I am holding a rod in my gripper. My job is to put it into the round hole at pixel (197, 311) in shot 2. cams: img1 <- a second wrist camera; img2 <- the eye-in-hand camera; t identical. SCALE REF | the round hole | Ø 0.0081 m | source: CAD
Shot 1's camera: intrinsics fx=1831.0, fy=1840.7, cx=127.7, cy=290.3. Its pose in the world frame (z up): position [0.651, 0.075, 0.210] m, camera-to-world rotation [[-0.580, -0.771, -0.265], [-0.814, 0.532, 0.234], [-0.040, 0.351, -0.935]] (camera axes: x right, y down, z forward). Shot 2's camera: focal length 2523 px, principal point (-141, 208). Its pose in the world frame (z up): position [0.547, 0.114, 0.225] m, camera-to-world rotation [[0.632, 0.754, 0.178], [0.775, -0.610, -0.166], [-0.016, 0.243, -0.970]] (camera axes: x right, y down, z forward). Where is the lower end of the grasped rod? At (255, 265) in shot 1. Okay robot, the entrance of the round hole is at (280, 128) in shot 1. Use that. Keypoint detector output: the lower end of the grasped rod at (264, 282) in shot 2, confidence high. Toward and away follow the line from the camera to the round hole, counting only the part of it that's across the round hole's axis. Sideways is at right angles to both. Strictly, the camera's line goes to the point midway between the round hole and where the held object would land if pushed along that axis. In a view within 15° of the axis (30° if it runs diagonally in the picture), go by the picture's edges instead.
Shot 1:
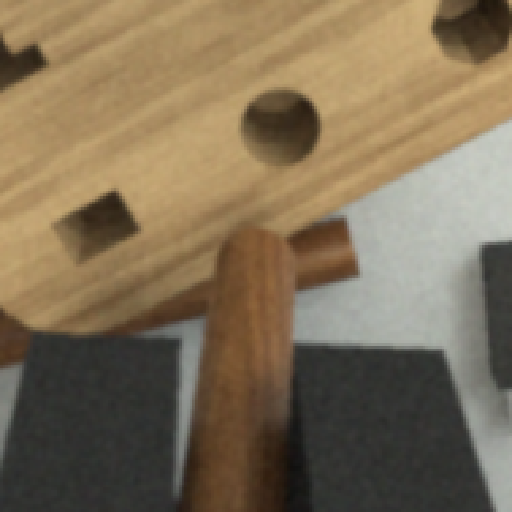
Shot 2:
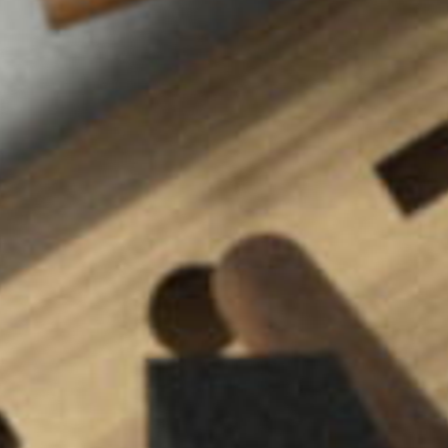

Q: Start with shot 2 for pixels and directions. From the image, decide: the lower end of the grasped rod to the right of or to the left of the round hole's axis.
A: Right

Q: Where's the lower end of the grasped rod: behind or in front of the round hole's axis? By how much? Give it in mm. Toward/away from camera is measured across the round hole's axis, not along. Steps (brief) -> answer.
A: Shot 2: leading end at (264, 282), round hole at (197, 311)
Shot 1: leading end at (255, 265), round hole at (280, 128)
Let g be the gap along the axis, d the offset away from shot 2's camera, and s the offset to the right in shot 2
s ≈ 5.5 mm
In shot 2 it looks -0.2 mm out along the axis: 0.3 g + 0.95 d - 0.04 s = -0.2
In shot 1 it looks 12.1 mm out along the axis: 0.27 g - 0.94 d + 0.2 s = 12.1
Solving: g = 19.4 mm, d = -6.1 mm
Final answer: In front, 6.1 mm
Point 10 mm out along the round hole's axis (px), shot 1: (284, 156)
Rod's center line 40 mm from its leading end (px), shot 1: (236, 455)
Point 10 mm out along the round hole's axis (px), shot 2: (212, 348)
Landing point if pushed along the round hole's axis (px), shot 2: (230, 215)
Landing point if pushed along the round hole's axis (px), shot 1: (250, 201)
